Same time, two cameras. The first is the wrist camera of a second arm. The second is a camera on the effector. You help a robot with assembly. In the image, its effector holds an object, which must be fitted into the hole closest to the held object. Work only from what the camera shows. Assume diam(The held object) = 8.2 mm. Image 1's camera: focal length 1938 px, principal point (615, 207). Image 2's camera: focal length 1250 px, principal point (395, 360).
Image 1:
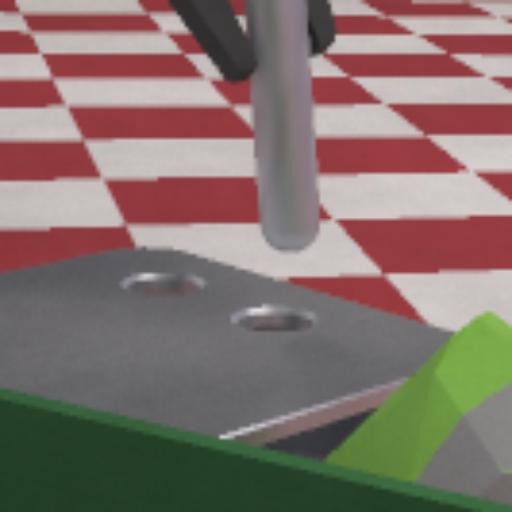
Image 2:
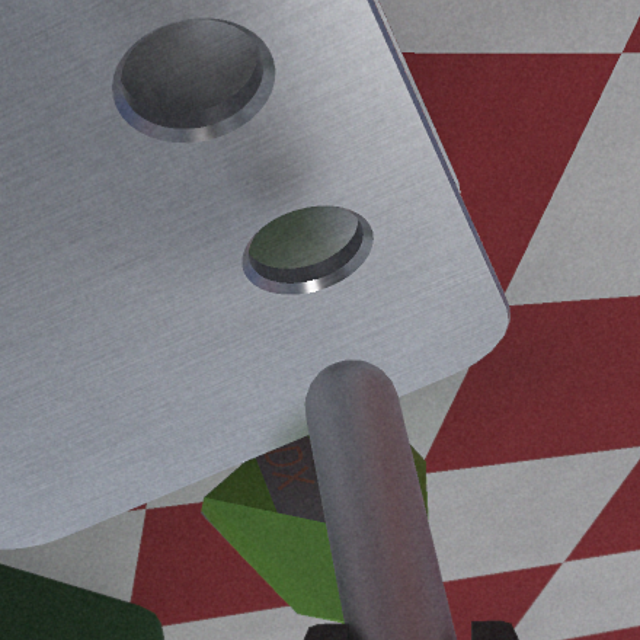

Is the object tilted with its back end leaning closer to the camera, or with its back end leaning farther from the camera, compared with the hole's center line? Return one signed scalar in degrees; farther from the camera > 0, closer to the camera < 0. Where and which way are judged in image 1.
0

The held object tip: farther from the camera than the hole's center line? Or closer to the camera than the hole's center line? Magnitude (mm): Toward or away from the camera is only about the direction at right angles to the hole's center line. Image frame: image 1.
3.3 mm closer

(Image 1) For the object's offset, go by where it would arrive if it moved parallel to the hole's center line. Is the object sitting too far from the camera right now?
No

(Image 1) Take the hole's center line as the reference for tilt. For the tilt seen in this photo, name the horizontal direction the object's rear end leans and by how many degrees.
Left, 5°

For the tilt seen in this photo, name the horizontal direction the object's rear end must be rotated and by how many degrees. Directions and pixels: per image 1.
Right, 5°

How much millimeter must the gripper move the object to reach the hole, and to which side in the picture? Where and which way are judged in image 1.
2.0 mm to the left

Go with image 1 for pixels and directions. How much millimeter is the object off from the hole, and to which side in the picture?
2.0 mm to the right
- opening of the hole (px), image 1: (275, 318)
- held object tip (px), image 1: (292, 251)
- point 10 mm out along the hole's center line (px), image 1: (277, 250)
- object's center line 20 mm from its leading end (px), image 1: (282, 108)
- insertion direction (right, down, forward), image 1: [-0.06, 0.97, 0.23]
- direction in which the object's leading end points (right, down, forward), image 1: [0.02, 0.97, 0.25]
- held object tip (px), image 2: (344, 369)
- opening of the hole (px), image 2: (308, 252)
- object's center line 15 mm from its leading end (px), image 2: (375, 516)
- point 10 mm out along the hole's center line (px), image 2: (335, 339)
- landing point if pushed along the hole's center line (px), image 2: (315, 276)
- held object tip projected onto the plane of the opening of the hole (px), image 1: (290, 325)

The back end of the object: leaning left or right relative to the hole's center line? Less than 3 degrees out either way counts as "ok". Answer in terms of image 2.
left

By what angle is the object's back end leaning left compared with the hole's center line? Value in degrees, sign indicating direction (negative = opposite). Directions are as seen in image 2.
+4
